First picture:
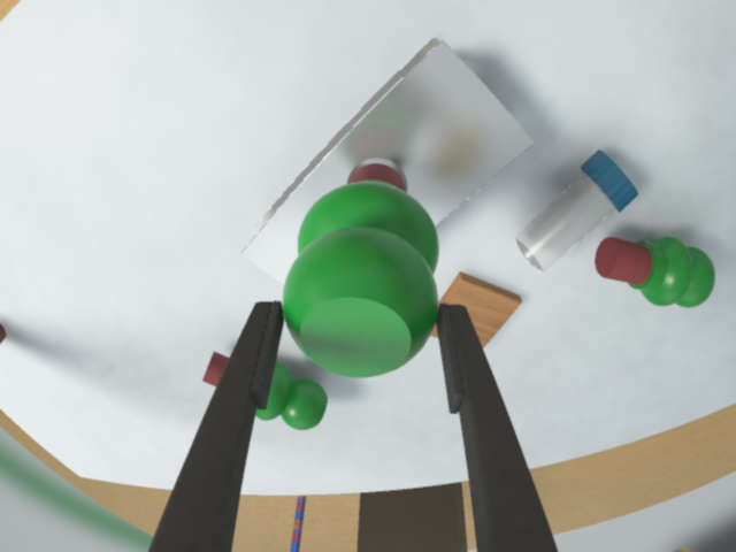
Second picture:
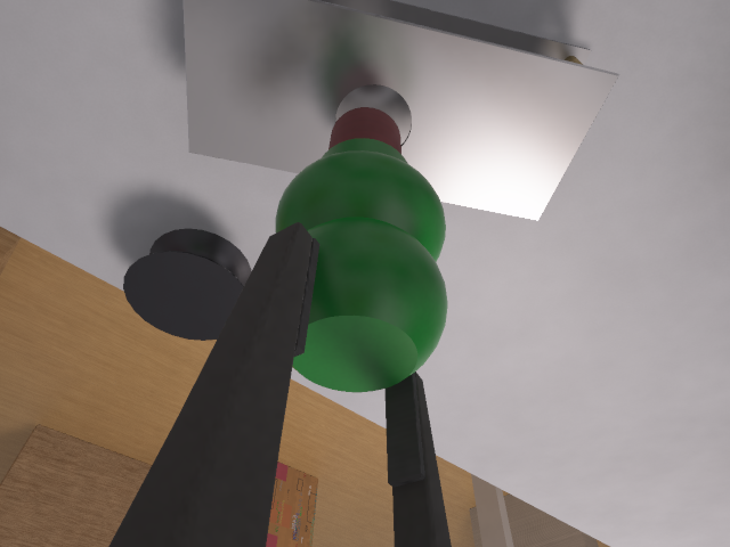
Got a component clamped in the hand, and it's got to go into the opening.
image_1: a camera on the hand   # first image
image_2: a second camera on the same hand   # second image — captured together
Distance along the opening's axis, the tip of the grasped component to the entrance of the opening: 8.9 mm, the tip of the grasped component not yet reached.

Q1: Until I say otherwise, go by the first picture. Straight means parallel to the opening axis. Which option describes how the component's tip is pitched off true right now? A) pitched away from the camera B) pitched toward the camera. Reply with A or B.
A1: A
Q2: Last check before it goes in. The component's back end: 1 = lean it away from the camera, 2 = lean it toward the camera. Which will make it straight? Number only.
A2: 1
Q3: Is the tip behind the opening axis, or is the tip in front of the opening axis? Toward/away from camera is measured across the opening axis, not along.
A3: In front
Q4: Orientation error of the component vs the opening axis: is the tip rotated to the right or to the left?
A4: Right
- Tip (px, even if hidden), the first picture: (376, 188)
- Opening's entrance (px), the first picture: (377, 186)
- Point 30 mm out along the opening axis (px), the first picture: (375, 220)
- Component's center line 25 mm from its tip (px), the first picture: (372, 215)
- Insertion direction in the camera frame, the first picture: [0.04, -0.60, 0.80]
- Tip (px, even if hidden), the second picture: (365, 139)
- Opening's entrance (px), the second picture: (373, 123)
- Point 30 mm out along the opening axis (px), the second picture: (373, 165)
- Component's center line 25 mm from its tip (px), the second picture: (363, 180)
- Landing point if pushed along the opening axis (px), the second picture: (366, 127)
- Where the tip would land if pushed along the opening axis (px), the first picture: (377, 180)
